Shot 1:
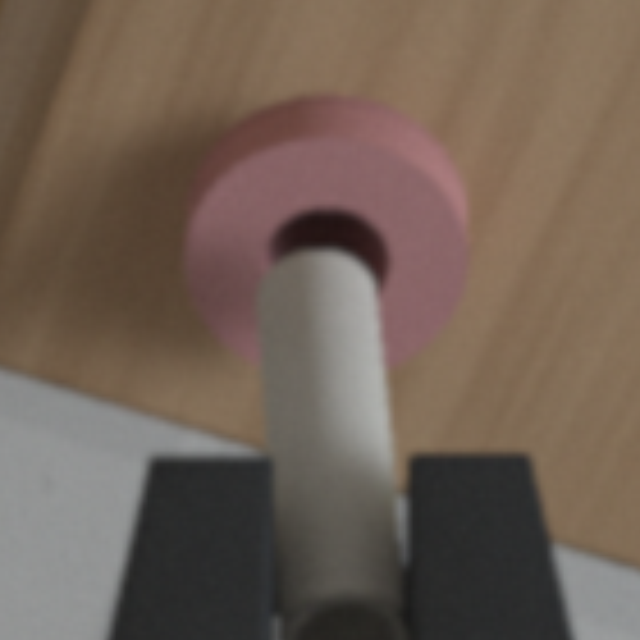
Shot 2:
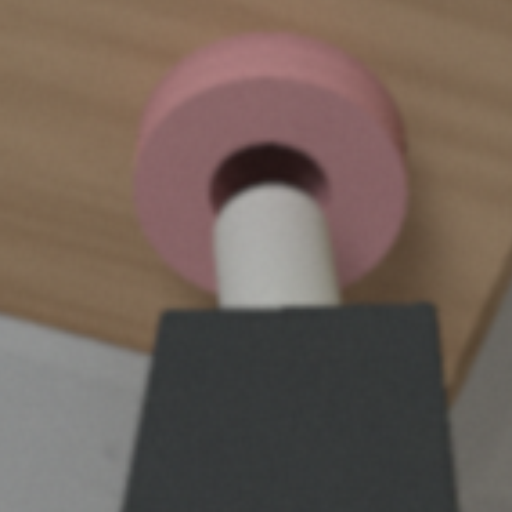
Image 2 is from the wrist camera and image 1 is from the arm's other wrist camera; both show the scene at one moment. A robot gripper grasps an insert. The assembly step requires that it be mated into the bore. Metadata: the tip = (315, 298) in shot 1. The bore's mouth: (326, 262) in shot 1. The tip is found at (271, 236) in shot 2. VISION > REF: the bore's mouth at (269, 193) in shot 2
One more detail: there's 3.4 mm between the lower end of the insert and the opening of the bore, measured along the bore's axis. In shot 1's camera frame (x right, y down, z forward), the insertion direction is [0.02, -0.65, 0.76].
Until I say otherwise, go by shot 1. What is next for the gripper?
Swing the insert's tail end 3 degrees left and 6 degrees to the near side, pivoting on its tip. Move the insert 1 mm right. Then guide it straight in.
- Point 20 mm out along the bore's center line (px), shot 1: (325, 473)
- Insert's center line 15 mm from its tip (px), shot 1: (331, 480)
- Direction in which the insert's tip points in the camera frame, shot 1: [-0.04, -0.72, 0.69]
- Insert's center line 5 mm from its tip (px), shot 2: (277, 285)
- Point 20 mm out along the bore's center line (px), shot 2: (259, 416)
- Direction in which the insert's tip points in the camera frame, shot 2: [-0.10, -0.56, 0.82]
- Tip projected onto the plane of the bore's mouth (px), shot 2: (272, 201)
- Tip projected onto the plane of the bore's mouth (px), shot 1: (316, 264)
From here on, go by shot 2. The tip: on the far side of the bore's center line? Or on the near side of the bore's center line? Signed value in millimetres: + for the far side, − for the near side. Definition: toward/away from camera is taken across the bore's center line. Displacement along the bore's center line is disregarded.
1
